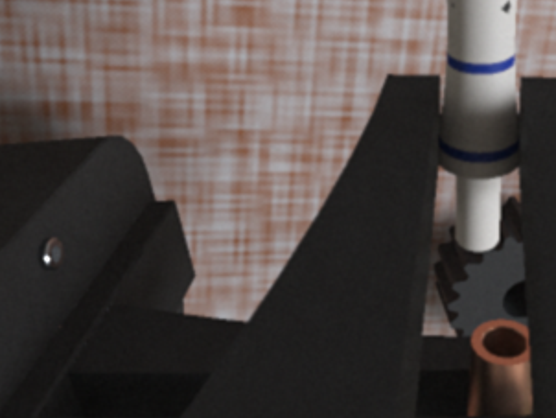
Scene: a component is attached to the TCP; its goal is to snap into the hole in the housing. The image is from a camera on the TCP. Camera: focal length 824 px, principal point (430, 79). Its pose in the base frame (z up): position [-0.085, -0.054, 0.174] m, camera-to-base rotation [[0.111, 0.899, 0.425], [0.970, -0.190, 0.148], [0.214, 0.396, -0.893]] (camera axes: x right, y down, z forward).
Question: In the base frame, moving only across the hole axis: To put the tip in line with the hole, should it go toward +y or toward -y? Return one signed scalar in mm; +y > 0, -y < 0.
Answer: 4
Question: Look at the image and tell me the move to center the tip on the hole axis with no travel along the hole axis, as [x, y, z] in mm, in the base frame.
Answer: [0.6, 4.0, 1.4]
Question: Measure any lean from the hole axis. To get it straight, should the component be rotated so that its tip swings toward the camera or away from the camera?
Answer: Toward the camera
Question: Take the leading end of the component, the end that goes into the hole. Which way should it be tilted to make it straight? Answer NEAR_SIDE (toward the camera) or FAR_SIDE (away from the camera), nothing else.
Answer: NEAR_SIDE
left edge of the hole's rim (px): (482, 339)
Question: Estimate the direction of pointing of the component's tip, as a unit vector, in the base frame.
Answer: [0.99, -0.10, -0.02]
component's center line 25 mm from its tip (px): (480, 52)
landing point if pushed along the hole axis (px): (471, 338)
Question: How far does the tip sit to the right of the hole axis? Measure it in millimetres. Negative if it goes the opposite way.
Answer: -4
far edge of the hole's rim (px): (505, 326)
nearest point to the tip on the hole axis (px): (512, 241)
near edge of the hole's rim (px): (504, 357)
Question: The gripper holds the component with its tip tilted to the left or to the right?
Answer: The tip is tilted to the right.
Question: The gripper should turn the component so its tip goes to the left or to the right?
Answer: So the tip goes to the left.
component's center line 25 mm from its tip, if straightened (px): (488, 49)
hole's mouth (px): (504, 341)
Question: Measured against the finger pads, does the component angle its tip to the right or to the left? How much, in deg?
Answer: 0°
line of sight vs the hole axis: 49°
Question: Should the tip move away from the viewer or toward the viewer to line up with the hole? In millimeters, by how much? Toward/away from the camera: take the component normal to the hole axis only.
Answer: 0 mm
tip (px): (477, 238)
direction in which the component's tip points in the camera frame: [0.01, 0.90, 0.43]
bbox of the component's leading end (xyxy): [455, 226, 498, 251]
